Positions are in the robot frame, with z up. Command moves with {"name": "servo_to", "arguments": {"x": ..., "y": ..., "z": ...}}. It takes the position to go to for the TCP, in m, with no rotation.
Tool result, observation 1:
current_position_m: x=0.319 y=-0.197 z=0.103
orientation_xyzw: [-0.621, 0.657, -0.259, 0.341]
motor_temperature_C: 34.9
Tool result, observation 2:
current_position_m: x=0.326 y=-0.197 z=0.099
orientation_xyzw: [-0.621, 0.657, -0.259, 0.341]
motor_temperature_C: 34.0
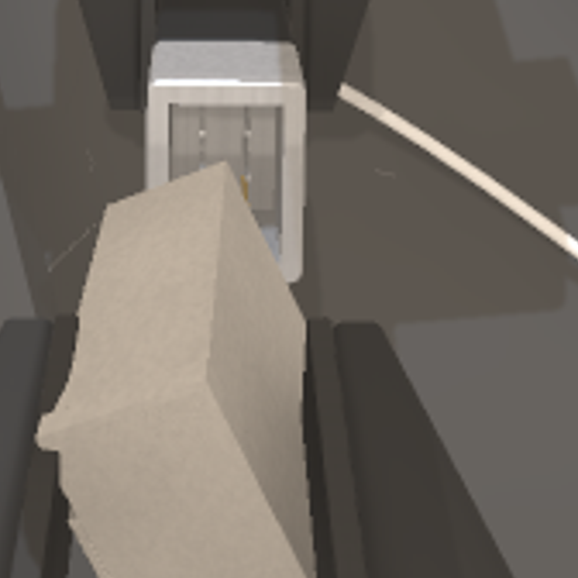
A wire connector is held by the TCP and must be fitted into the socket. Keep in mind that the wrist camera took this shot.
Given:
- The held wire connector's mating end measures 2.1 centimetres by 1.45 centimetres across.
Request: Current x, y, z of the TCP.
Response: x=0.326 y=-0.197 z=0.099
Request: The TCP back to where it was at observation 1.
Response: {"name": "servo_to", "arguments": {"x": 0.319, "y": -0.197, "z": 0.103}}
